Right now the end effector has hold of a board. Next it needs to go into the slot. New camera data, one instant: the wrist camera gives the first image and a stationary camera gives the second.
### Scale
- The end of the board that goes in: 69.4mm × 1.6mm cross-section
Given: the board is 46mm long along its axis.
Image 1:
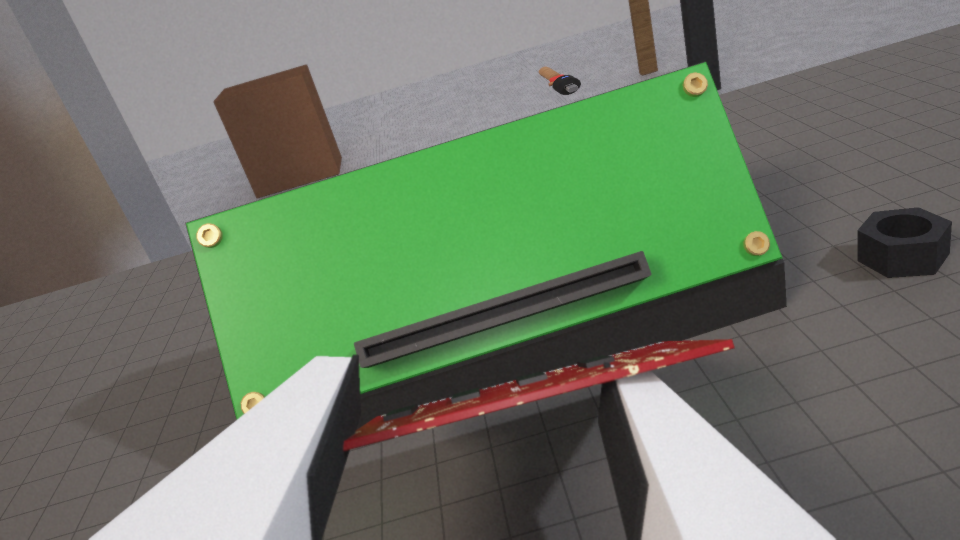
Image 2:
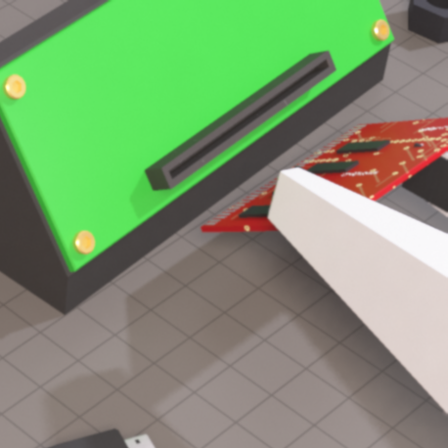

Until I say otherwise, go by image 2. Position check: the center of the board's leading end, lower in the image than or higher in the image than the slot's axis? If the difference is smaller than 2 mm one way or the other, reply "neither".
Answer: Lower
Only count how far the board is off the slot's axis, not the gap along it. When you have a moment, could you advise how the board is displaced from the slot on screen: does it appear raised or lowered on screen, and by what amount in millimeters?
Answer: Lowered, 17.3 mm
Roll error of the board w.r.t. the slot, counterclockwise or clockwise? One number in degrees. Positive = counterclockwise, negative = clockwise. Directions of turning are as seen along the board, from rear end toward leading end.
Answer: -3
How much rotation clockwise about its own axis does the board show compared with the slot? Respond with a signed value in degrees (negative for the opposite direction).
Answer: 3
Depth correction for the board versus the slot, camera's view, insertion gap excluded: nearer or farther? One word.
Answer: nearer
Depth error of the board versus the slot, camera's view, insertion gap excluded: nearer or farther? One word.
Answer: farther
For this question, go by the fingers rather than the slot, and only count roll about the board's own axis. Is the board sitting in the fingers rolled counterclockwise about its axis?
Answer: Yes
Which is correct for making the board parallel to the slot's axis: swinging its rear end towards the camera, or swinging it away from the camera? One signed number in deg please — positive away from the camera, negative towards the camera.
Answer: -1
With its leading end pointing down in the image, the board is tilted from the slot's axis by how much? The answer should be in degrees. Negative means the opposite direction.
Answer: -2
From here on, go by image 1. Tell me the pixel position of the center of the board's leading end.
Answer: [521, 382]
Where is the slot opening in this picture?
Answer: [503, 308]
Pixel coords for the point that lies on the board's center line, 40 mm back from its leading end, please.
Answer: [534, 393]
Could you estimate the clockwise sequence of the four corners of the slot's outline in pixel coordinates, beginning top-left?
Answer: [366, 347], [635, 261], [638, 270], [369, 356]
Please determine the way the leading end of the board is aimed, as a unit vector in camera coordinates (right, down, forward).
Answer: [0.00, 0.11, 0.99]
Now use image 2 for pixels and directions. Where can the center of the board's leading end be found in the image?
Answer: [282, 176]
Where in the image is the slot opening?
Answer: [252, 117]
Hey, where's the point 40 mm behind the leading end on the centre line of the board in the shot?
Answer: [397, 170]
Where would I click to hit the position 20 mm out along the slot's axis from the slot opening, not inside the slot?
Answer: [306, 109]
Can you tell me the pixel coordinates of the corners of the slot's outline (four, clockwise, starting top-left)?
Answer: [171, 170], [325, 60], [328, 67], [174, 177]
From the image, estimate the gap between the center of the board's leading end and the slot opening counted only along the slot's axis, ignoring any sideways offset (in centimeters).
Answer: 0.33 cm
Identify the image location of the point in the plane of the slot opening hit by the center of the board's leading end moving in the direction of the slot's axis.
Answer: [273, 177]
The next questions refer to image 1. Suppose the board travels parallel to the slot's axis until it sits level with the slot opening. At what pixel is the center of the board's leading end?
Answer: [521, 381]
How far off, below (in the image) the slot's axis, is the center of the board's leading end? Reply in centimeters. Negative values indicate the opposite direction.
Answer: 1.76
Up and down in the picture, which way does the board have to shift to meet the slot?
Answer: Up
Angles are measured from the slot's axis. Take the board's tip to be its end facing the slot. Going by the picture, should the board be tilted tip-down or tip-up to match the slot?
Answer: tip-down
